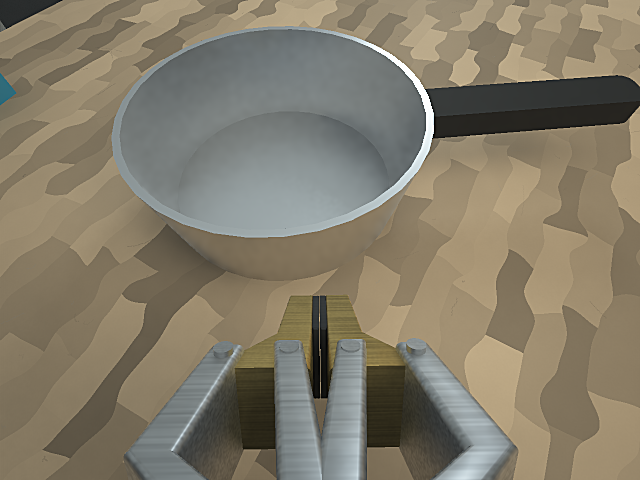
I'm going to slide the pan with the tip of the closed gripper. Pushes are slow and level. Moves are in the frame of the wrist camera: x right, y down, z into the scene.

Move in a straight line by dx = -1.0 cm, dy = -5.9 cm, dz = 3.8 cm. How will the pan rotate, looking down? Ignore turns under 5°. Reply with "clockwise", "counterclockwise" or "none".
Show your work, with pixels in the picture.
The push goes from [319, 327] to [297, 169].
In the picture, it goes mostly up.
The center of mass is at [294, 158]. Projected to the push's height, it's at [290, 113].
The push's line passes through the center of mass.
Pushing up, through the center of mass, slides it with almost no turn.
Answer: none
